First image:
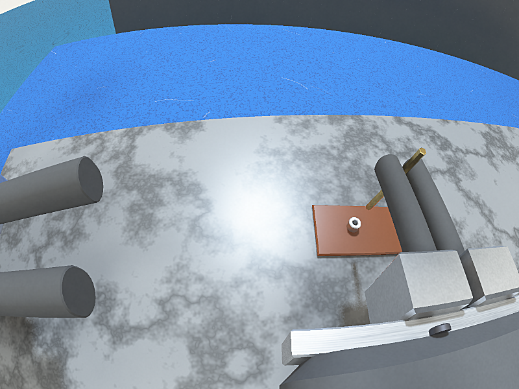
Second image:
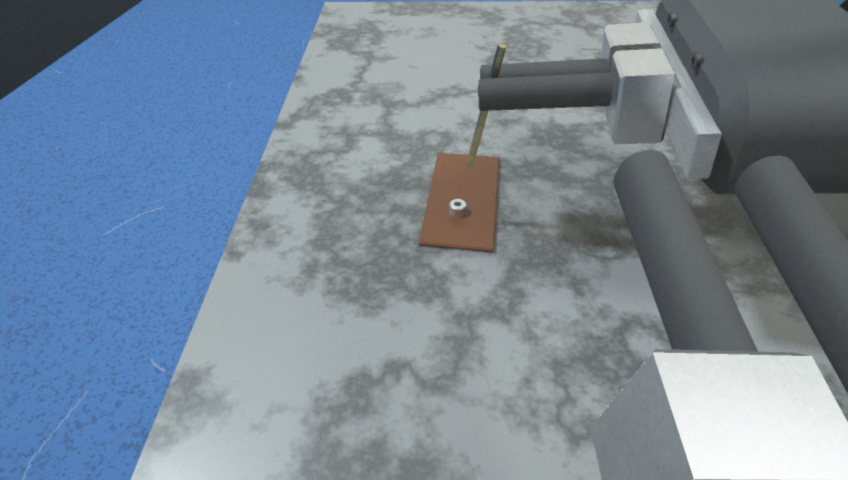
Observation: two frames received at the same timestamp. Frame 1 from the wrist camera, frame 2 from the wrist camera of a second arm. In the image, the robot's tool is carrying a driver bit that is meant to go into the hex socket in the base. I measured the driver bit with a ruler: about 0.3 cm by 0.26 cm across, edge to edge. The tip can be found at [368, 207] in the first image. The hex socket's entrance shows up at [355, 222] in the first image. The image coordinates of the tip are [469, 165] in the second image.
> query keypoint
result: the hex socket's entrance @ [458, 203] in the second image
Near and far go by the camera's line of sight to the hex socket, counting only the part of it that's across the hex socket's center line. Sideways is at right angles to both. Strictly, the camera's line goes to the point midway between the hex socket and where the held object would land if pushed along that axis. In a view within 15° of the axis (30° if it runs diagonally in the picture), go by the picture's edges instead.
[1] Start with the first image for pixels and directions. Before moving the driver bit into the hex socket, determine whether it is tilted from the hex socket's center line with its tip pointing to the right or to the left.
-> Left

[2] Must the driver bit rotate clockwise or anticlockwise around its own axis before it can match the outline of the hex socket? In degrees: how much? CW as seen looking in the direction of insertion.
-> Unclear from this view: probably between 30° clockwise and 10° anticlockwise. A closer look or another angle would help.

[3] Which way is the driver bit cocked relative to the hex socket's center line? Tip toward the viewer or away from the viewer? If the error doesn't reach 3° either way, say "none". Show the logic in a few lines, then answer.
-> If it were straight, the driver bit would be seen about 40° from end-on
It's seen about 34° from end-on
Its top leans 40 - 34 = 6° toward the viewer, so its tip points away from the viewer
=> Away

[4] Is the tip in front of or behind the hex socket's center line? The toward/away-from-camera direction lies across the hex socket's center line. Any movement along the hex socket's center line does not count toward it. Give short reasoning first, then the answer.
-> The first image: tip at [368, 207], hex socket at [355, 222]
The second image: tip at [469, 165], hex socket at [458, 203]
Let g be the gap along the axis, d the offset away from the first image's camera, and s the offset to the right in the first image
s ≈ 1.2 mm
In the first image it looks 9.2 mm out along the axis: 0.59 g + 0.81 d - 0.01 s = 9.2
In the second image it looks 3.6 mm across the axis (right is positive): -0.73 d + 0.68 s = 3.6
Solving: g = 20.8 mm, d = -3.8 mm
=> In front
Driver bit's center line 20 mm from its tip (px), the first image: [387, 188]
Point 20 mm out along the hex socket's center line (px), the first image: [368, 201]
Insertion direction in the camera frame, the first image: [-0.05, 0.55, 0.83]
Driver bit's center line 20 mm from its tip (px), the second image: [481, 120]
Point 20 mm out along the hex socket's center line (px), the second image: [460, 163]
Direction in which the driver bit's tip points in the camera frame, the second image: [-0.16, 0.72, 0.67]
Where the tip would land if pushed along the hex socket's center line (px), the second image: [466, 206]
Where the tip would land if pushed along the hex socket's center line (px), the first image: [353, 228]

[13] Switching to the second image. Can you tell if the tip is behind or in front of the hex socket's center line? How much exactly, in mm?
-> 1.7 mm in front
